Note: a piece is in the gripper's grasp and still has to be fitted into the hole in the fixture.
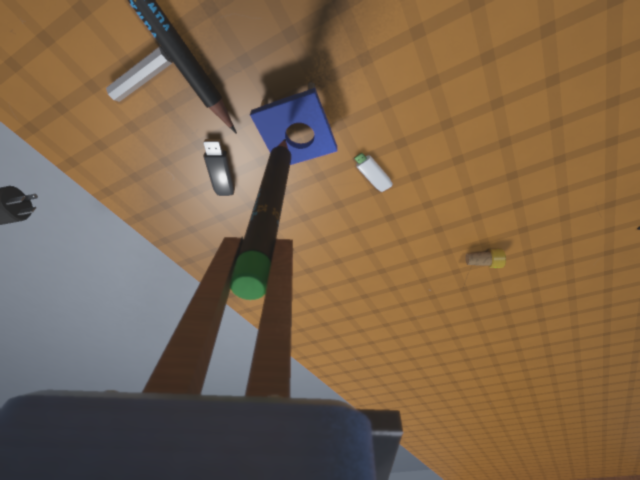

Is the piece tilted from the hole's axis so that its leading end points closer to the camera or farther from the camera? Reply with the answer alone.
Farther
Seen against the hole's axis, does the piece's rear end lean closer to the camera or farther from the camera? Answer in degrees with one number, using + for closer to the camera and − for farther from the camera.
11
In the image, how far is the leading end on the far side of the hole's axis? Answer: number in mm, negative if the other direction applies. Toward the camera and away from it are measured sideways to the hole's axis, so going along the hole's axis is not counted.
-1
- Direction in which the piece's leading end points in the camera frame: [0.02, -0.58, 0.81]
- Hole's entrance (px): (299, 136)
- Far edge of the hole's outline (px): (297, 148)
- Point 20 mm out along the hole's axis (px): (297, 152)
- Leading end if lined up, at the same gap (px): (298, 143)
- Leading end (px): (284, 139)
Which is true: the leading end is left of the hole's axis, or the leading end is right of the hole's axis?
Left
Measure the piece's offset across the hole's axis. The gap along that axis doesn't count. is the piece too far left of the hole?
yes
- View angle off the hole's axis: 32 degrees
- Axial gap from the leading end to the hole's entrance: 10 mm
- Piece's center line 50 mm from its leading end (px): (276, 172)
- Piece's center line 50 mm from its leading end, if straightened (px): (277, 186)
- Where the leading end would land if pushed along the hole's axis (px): (286, 132)
